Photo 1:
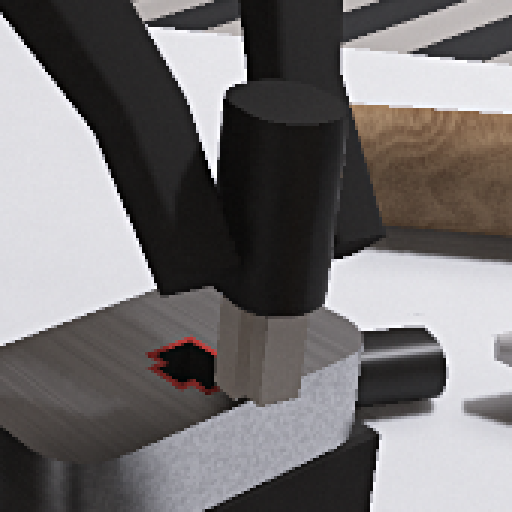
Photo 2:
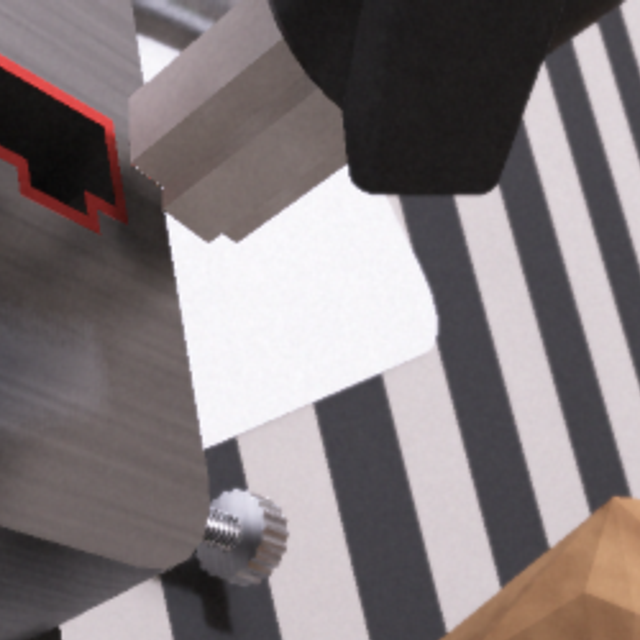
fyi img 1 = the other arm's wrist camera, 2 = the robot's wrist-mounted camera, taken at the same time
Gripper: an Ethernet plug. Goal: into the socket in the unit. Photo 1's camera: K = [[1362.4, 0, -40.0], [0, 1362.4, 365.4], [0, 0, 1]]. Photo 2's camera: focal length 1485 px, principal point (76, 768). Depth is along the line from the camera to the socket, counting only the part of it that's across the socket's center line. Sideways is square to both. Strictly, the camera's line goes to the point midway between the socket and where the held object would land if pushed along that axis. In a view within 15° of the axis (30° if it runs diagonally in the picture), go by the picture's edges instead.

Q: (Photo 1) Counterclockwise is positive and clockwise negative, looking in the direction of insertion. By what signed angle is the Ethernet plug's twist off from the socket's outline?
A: -11°
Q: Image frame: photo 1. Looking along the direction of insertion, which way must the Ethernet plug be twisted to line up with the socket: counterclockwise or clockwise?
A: counterclockwise
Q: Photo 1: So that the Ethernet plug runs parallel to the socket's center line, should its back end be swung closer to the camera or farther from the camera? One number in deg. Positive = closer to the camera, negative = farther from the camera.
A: 1
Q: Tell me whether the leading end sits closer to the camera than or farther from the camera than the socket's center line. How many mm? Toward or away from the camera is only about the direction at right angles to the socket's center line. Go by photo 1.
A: Closer, 8.0 mm
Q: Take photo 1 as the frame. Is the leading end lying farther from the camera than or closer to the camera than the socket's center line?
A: Closer
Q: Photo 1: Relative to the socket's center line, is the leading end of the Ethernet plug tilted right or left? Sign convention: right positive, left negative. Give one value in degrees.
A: -1
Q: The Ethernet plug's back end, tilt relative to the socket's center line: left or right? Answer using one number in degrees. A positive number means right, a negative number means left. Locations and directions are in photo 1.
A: 1
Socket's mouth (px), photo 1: (198, 364)
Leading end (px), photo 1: (256, 383)
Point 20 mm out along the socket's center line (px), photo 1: (205, 244)
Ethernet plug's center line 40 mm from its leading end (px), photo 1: (284, 116)
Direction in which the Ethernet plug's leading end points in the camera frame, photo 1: [0.02, 0.86, 0.50]
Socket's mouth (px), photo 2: (49, 133)
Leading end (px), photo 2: (181, 174)
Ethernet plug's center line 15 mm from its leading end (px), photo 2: (340, 49)
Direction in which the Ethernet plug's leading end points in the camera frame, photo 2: [-0.68, 0.31, 0.66]
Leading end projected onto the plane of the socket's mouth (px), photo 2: (159, 190)
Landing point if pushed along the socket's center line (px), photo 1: (255, 397)
